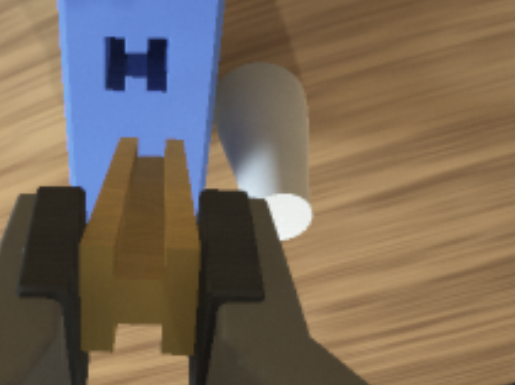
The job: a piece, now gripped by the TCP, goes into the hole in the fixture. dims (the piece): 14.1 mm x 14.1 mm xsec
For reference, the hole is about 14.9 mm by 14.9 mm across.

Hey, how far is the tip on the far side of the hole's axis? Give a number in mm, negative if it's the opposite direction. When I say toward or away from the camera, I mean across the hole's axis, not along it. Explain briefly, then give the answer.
Tip at x=150, y=168, hole at x=136, y=65
Gap along the axis ≈ 22.5 mm
Pushed straight in, it lands at x=151, y=112
Its miss has a component of 46.6 px further from the camera
Scale that way ≈ 3.4 px/mm
Offset = 46.6 / 3.4 = 13.7 mm
Answer: +13.7
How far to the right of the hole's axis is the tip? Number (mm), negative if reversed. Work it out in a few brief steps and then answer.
Tip at x=150, y=168, hole at x=136, y=65
Gap along the axis ≈ 22.5 mm
Pushed straight in, it lands at x=151, y=112
Its miss has a component of 17.0 px to the right
Scale that way ≈ 4.1 px/mm
Offset = 17.0 / 4.1 = 4.1 mm
Answer: +4.1
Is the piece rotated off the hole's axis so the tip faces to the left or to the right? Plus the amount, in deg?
Right, 2°
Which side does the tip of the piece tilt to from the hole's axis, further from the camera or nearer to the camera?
Further
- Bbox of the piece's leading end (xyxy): [119, 137, 183, 199]
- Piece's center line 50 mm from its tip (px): x=144, y=241
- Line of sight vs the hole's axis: 30°
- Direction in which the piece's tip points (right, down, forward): [0.05, -0.41, 0.91]
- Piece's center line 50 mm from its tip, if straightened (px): x=147, y=354
